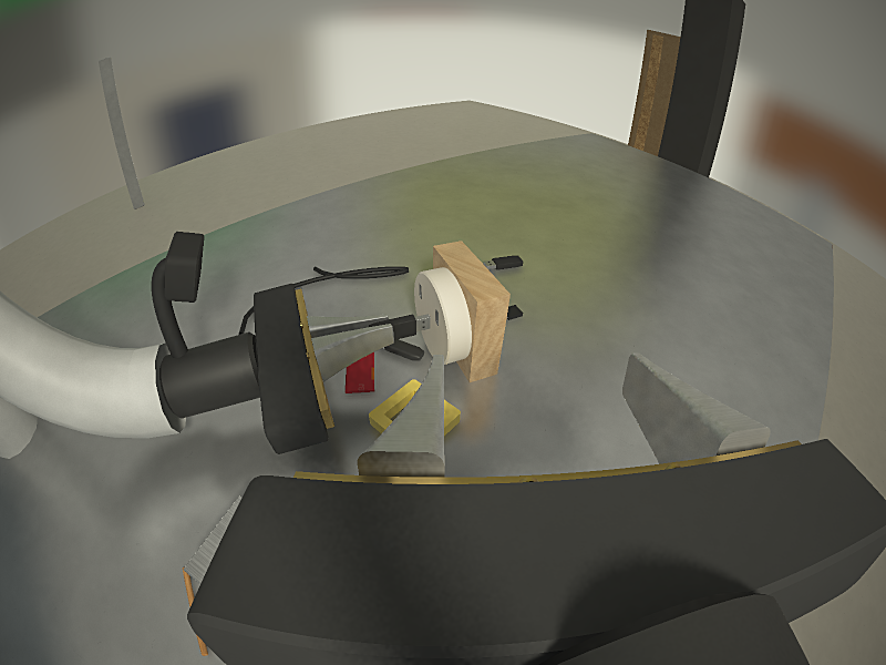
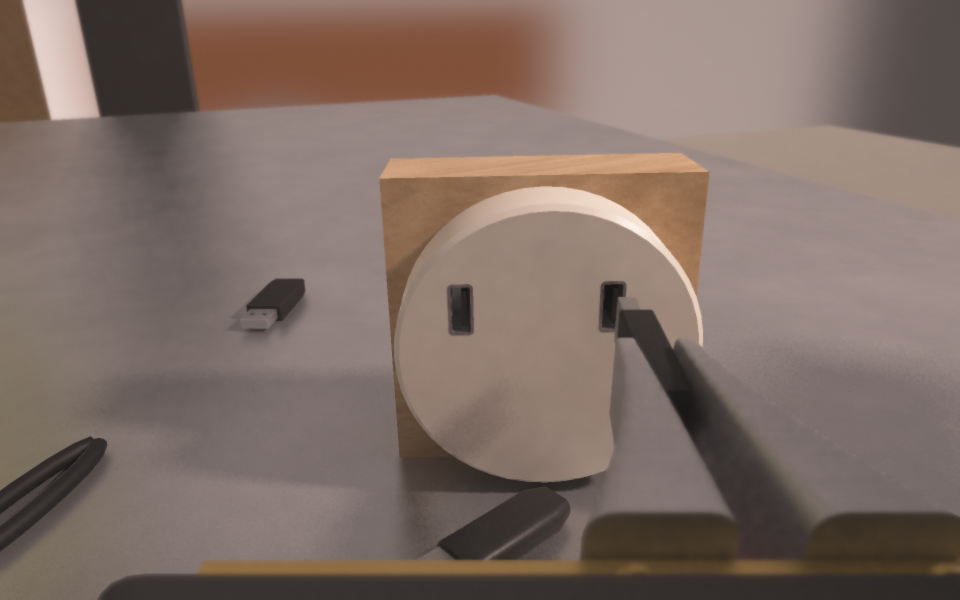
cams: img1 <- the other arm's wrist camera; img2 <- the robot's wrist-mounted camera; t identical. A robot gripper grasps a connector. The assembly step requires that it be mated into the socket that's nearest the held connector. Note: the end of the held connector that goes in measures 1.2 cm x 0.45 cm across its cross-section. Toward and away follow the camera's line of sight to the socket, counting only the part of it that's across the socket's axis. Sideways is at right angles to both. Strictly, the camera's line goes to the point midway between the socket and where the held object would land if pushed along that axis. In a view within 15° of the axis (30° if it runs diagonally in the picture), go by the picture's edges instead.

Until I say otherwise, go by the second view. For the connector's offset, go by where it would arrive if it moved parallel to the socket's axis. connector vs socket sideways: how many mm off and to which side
1.4 mm, right
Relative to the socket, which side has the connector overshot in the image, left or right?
Right
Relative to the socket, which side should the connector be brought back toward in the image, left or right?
Left
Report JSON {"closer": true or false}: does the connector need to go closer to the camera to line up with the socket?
{"closer": true}
